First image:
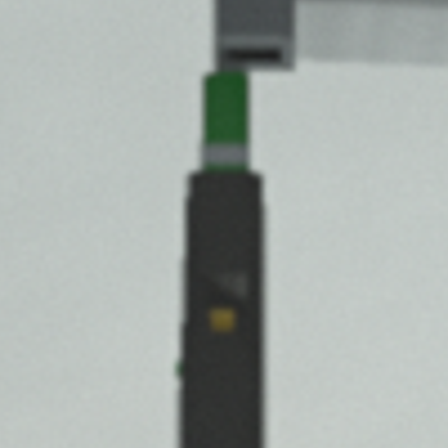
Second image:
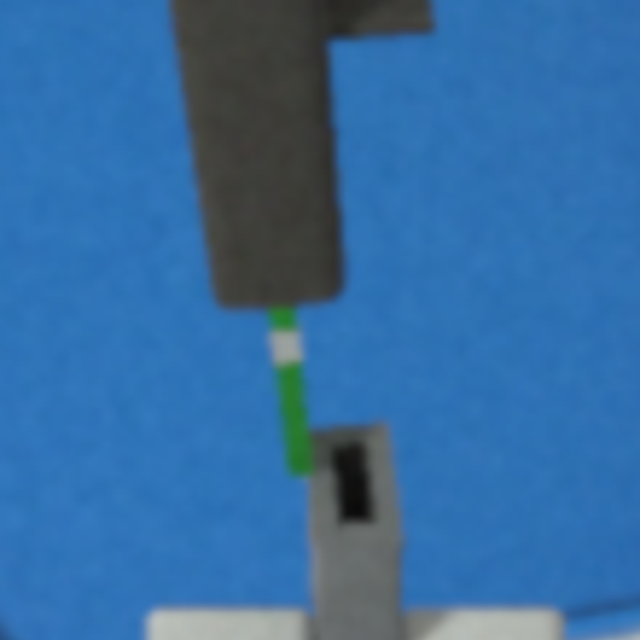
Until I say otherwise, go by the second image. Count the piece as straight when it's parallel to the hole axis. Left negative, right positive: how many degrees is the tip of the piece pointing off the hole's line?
2.2°
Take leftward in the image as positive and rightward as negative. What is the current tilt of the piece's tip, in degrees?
-2.2°
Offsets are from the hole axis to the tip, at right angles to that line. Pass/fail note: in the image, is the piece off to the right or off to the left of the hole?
Off to the left
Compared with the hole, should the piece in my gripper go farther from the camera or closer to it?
It should go closer to the camera.
